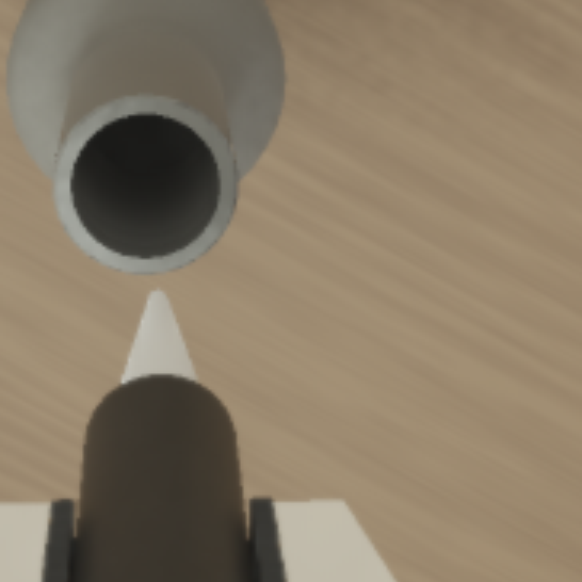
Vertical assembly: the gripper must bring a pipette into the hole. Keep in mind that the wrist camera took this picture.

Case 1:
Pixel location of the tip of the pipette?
[158, 298]
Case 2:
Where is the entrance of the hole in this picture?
[145, 186]
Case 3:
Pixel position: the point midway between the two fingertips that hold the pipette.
[162, 548]
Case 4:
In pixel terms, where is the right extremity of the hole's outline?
[220, 185]
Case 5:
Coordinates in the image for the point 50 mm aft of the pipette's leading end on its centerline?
[161, 523]
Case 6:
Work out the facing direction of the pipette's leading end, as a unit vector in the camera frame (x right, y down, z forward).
[-0.03, -0.17, 0.98]
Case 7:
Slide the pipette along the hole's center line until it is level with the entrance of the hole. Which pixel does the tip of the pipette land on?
[157, 272]
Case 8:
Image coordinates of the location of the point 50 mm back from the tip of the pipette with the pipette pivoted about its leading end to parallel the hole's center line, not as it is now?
[161, 523]
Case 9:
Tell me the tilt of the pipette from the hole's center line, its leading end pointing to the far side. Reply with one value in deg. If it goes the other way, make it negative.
0
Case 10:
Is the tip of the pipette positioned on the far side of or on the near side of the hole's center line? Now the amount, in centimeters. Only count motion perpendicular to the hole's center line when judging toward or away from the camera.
Far side, 0.9 cm
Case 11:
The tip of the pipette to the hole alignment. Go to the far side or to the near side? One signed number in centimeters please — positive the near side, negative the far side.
0.9
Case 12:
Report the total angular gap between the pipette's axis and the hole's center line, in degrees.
0°
